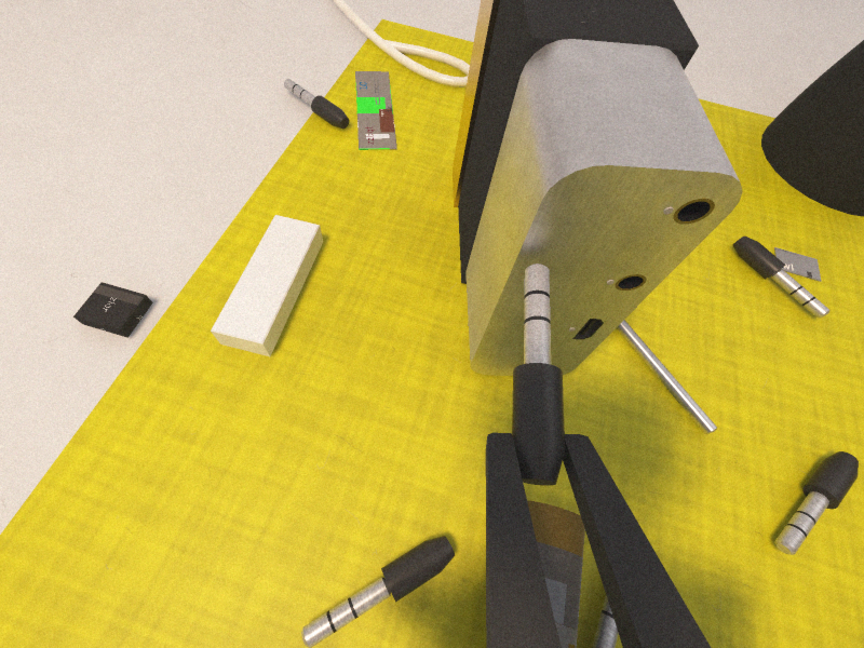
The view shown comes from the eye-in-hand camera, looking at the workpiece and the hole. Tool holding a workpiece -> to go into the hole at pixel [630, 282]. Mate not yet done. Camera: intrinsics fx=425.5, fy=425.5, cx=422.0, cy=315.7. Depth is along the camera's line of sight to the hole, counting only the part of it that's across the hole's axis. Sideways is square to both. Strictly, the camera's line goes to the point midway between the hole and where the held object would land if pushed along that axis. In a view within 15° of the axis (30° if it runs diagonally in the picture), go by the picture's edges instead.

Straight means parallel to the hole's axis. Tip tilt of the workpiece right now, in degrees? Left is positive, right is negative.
-6°

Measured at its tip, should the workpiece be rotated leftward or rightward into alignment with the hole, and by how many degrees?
Leftward, 6°

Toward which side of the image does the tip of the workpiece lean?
Right

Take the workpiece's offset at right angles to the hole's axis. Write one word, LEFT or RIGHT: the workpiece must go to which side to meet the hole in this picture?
RIGHT

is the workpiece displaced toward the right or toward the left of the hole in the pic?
toward the left

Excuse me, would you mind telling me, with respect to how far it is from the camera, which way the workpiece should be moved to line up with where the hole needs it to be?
Farther from the camera
